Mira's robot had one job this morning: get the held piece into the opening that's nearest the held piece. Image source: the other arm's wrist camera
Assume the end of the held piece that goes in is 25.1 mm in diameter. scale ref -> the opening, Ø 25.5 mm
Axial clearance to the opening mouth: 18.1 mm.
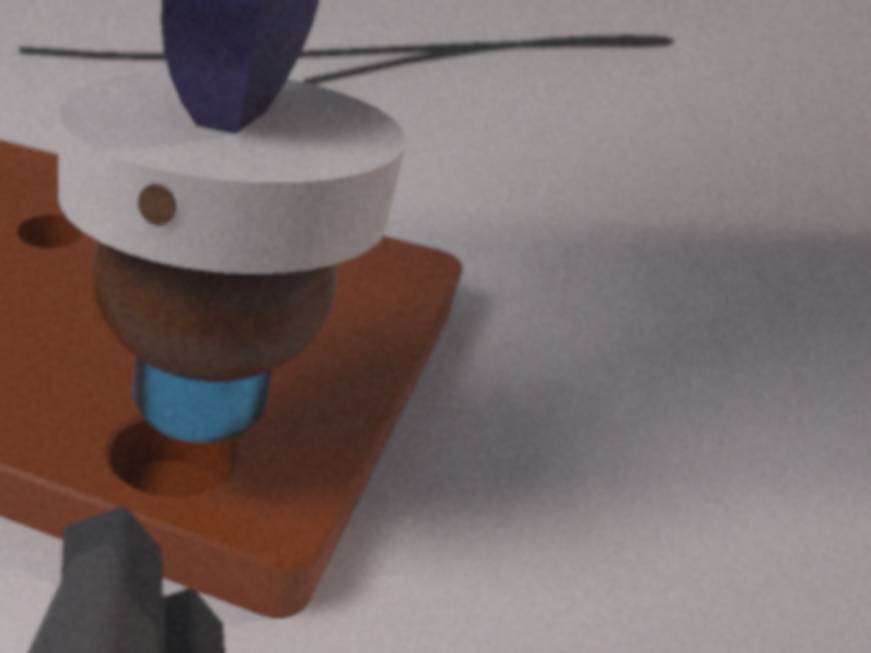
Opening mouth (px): (171, 451)
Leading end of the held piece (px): (198, 408)
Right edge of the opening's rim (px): (232, 456)
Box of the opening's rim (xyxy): [109, 412, 232, 493]
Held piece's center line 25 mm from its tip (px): (212, 283)
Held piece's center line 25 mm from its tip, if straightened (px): (208, 291)
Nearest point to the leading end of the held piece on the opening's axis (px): (175, 380)
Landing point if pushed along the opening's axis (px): (191, 479)
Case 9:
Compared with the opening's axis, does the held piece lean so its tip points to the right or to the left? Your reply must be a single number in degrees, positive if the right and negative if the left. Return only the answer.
-1
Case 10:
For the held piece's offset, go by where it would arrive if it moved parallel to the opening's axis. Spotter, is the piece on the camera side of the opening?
Yes
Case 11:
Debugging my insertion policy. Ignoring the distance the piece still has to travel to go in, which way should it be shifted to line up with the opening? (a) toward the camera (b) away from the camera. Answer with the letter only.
b
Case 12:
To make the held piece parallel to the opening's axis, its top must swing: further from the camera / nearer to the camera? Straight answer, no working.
Nearer
